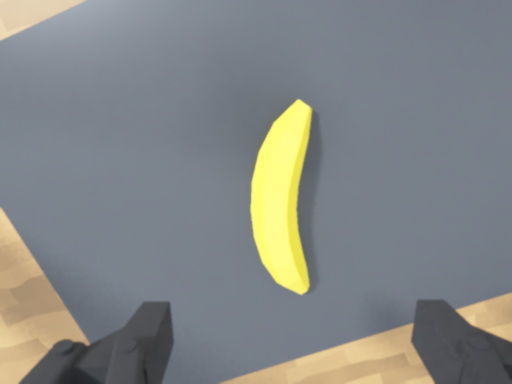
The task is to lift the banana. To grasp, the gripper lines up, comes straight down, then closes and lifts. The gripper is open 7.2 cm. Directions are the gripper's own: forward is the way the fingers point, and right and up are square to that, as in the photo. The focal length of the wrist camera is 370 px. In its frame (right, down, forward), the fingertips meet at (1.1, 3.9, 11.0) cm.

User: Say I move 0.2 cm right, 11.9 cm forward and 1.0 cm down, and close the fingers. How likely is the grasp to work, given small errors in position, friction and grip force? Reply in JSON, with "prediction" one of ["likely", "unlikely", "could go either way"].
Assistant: {"prediction": "could go either way"}

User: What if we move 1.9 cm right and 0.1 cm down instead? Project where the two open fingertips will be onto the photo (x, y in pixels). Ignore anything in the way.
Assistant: (234, 325) and (476, 323)

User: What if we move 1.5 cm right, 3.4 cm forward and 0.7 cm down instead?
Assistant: (231, 282) and (416, 280)
